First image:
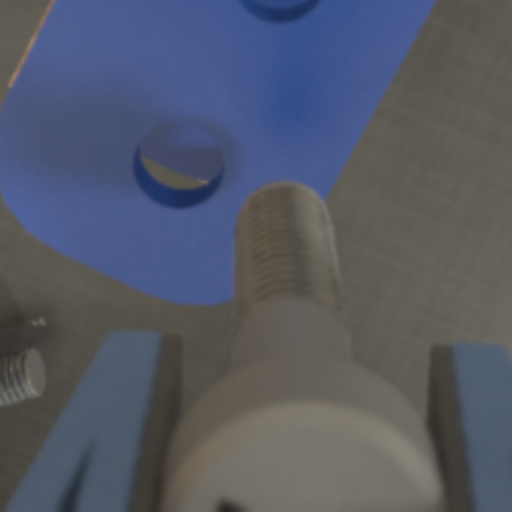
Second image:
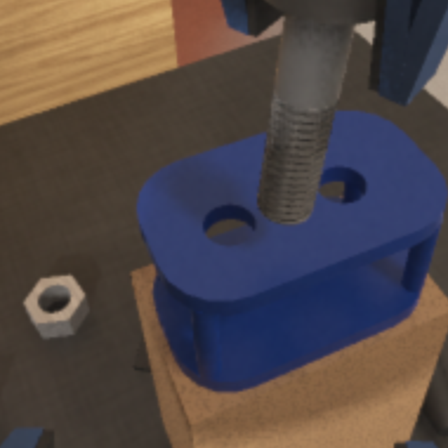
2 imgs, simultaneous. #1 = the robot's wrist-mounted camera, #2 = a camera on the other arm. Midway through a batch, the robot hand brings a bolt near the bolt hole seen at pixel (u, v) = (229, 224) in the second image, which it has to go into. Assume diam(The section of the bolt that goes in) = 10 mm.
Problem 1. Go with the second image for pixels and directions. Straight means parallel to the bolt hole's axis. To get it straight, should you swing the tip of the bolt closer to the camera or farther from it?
farther
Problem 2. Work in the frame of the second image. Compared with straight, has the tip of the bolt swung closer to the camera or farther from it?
closer
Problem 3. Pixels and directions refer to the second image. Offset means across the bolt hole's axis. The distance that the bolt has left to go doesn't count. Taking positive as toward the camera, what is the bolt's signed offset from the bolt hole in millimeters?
+7 mm
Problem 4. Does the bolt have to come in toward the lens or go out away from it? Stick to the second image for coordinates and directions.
out
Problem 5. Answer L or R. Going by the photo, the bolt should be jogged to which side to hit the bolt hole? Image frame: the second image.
L
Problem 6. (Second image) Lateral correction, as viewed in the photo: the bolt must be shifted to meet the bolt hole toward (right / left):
Left
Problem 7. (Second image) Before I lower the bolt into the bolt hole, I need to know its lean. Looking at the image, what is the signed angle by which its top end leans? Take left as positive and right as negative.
-6°
